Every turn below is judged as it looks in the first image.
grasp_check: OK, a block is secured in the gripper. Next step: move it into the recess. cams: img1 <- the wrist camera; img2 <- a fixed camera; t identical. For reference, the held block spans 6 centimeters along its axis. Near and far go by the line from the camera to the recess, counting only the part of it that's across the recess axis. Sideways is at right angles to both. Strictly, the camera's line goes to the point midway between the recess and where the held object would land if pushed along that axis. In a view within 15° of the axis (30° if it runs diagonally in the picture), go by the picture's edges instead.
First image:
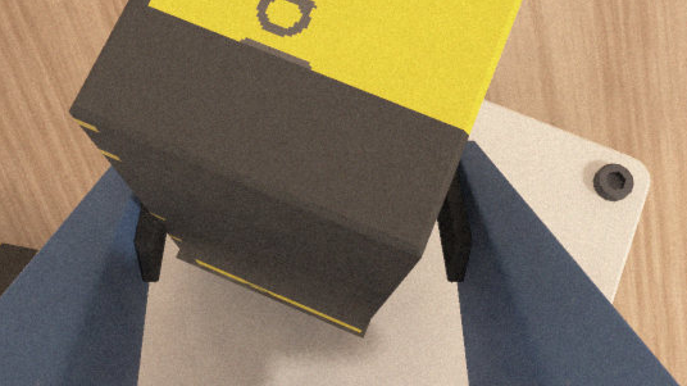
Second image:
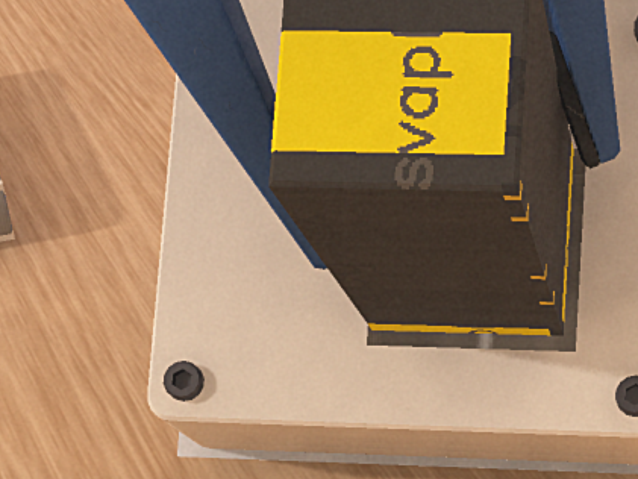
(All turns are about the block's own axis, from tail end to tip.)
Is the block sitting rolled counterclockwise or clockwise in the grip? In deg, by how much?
Clockwise, 23°
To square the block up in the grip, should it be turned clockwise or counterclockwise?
Counterclockwise
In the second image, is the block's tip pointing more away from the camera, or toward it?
Away
